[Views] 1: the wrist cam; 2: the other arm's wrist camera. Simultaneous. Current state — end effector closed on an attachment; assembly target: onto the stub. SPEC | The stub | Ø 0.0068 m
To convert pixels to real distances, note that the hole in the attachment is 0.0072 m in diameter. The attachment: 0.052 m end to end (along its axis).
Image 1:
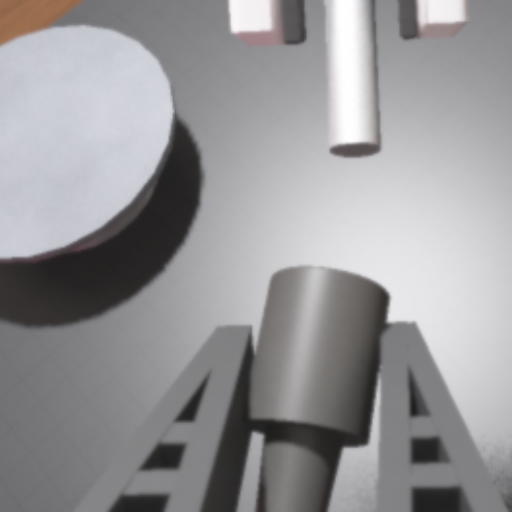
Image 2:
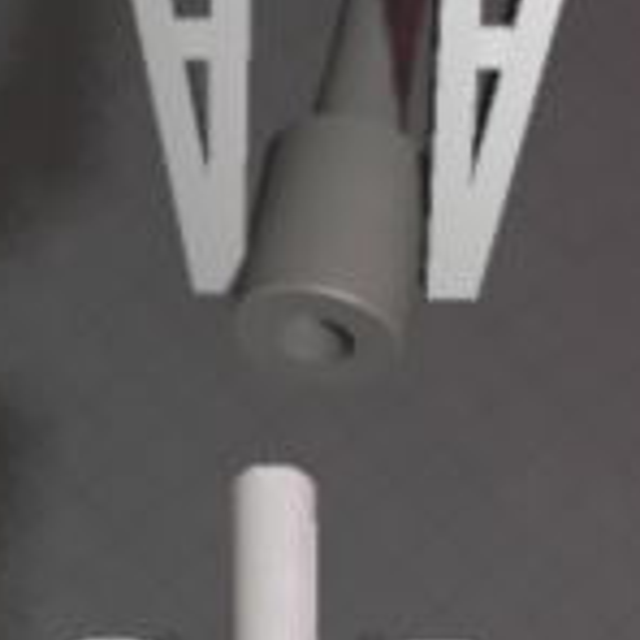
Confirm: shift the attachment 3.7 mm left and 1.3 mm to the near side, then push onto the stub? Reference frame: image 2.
No. Tilt the attachment's rear end 11° left and 9° to the far side, pivoting on its leading end. Then make that move, and guide it straight on.
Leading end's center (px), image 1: (331, 287)
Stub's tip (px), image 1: (355, 149)
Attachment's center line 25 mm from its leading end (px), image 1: (294, 495)
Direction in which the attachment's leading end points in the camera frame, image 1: [0.13, -0.89, 0.43]
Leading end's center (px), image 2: (314, 340)
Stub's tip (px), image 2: (272, 491)
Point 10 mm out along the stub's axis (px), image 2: (272, 397)
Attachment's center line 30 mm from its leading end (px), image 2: (370, 65)
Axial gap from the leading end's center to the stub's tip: 17.5 mm
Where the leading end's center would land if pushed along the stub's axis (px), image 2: (317, 501)
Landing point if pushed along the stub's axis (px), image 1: (327, 154)
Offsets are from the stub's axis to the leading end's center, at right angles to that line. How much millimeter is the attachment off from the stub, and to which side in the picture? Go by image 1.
3.6 mm to the left
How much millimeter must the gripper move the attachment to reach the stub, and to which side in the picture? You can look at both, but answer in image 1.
3.6 mm to the right
